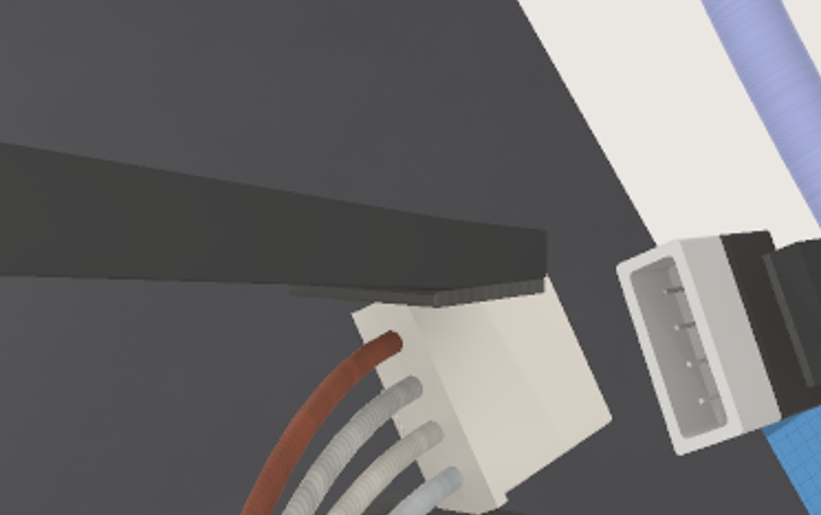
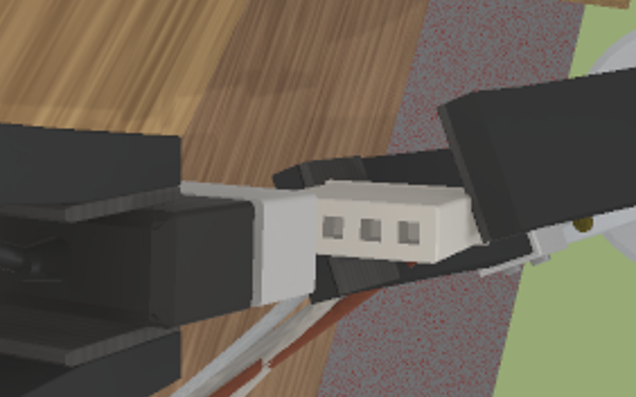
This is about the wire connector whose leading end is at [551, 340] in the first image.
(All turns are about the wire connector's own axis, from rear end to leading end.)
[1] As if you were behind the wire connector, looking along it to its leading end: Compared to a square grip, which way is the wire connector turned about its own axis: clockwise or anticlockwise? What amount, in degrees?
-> Anticlockwise, 23 degrees
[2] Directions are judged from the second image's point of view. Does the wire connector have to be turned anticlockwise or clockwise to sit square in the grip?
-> Anticlockwise
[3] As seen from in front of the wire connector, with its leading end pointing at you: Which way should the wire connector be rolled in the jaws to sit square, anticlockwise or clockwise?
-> Anticlockwise
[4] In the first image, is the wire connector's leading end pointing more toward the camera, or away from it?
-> Away
